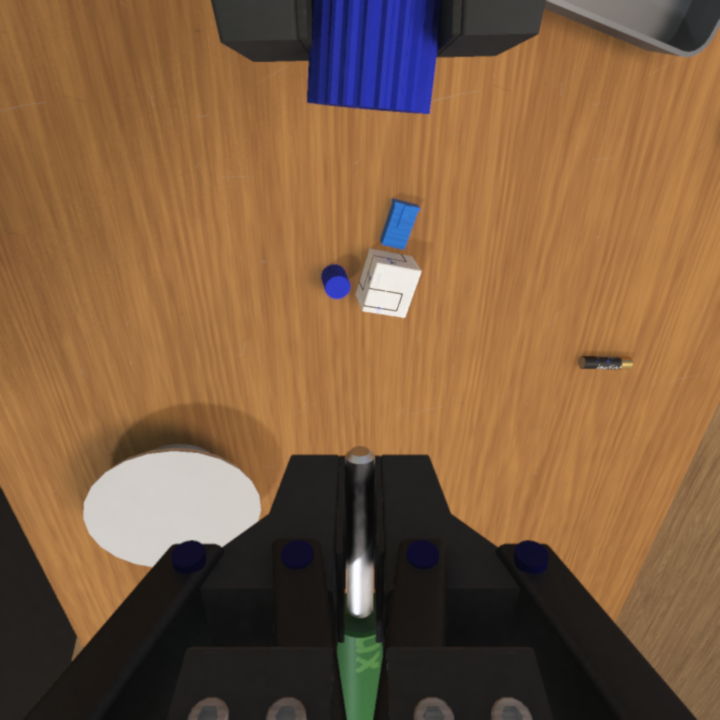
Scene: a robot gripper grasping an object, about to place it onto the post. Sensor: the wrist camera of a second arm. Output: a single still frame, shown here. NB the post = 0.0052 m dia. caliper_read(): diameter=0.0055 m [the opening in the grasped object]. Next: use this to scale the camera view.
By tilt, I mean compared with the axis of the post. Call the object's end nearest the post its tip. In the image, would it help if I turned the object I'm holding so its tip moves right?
Yes
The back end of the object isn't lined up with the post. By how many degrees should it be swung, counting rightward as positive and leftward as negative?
-5°
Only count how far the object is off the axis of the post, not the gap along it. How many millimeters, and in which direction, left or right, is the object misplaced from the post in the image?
1.1 mm, right
